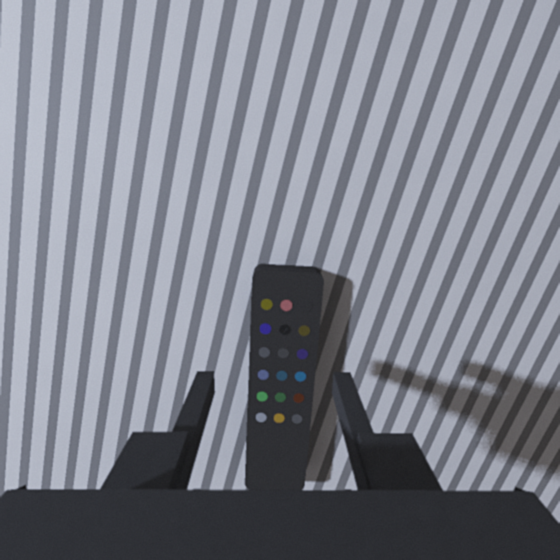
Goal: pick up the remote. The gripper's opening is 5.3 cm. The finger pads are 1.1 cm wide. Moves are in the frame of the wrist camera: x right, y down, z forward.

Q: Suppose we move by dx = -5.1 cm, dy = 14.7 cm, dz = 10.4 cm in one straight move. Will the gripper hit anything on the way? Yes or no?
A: No

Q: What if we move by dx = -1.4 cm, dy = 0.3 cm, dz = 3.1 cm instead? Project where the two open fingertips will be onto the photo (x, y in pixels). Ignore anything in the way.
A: (199, 369) and (297, 370)

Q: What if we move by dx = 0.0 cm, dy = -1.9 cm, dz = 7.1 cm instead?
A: (235, 320) and (316, 321)
